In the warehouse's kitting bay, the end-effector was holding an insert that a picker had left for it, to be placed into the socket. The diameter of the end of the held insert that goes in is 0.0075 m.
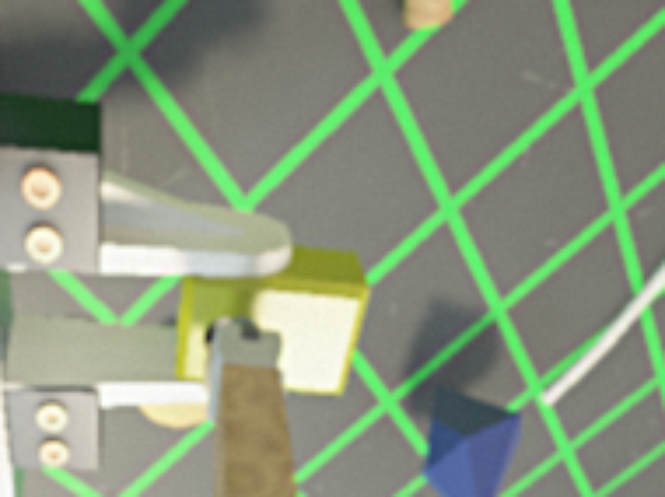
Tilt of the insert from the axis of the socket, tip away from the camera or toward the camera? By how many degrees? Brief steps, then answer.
If it were straight, the insert would be seen about 29° from end-on
It's seen about 27° from end-on
Its rear end leans 29 - 27 = 2° toward the camera, so its tip points away from the camera
=> 2° away
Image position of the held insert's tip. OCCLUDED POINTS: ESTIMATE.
(240, 334)
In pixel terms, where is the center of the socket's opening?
(227, 341)
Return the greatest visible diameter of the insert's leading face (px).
38
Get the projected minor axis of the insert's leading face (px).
35
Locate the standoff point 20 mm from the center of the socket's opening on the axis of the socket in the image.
(231, 406)
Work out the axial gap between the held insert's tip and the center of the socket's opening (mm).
0.3
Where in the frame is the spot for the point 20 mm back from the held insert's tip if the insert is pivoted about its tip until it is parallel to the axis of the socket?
(246, 400)
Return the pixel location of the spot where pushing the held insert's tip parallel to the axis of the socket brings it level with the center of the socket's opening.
(240, 334)
